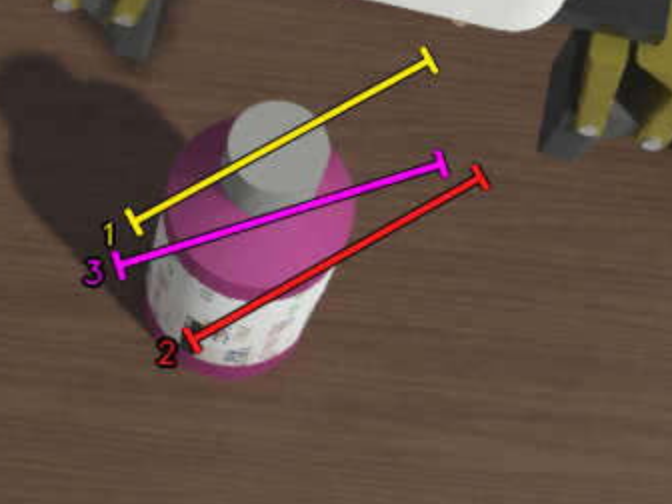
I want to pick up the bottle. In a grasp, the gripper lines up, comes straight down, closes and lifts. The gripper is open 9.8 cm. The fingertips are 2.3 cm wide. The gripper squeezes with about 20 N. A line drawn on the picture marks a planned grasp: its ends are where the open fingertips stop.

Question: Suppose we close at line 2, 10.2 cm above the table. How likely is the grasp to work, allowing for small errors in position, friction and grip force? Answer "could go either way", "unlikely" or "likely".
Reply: unlikely
